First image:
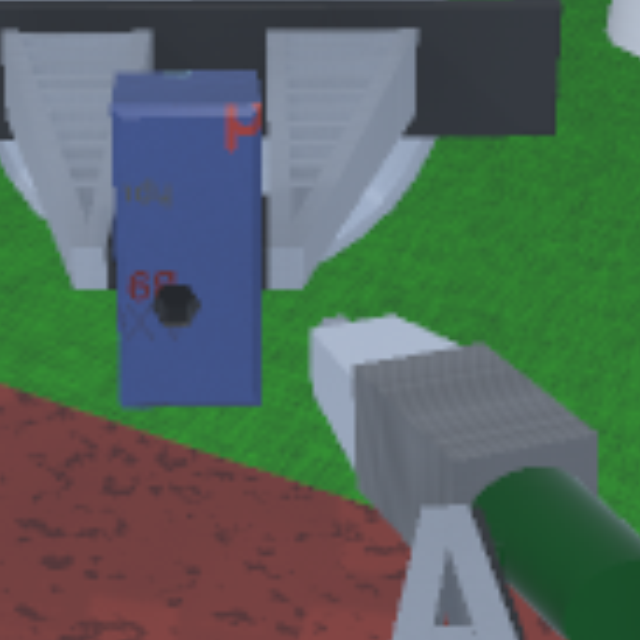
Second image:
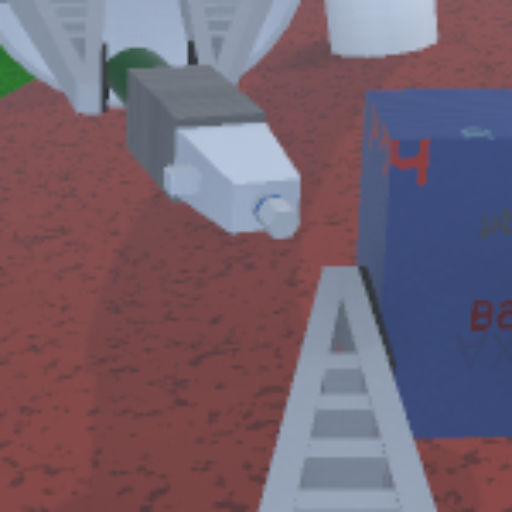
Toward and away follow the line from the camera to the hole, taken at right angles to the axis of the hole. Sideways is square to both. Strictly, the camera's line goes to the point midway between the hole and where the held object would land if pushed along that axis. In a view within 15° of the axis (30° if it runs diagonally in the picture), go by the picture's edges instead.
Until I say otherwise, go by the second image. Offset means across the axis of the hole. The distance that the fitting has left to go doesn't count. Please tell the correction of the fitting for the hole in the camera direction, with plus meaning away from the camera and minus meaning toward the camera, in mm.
+6.6 mm

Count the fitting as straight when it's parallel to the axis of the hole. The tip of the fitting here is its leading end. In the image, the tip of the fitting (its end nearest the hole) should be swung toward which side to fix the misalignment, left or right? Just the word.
left

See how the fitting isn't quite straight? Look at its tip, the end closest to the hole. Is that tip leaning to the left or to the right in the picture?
Right

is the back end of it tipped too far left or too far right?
left

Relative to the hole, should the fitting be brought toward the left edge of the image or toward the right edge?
It should be brought toward the right edge.

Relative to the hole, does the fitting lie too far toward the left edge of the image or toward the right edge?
It lies too far toward the left edge.

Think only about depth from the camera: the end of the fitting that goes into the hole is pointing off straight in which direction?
Away from the camera

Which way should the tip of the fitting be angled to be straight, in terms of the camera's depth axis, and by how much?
Toward the camera, 6.9°
